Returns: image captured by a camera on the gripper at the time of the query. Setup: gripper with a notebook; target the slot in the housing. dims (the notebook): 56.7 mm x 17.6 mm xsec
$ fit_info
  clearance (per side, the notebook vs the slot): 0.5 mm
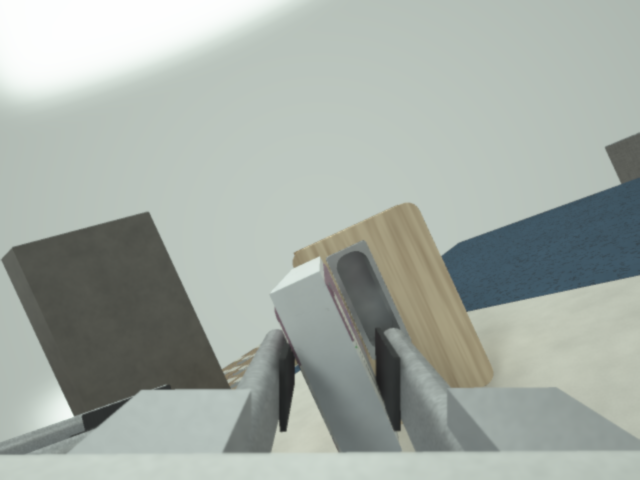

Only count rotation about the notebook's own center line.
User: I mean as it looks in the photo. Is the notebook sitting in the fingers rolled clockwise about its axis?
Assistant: No
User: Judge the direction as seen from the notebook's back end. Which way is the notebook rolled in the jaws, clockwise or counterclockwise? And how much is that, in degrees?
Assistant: 24 deg counterclockwise
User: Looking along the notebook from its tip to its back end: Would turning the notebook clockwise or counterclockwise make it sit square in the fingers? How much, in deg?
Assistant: 24 deg counterclockwise
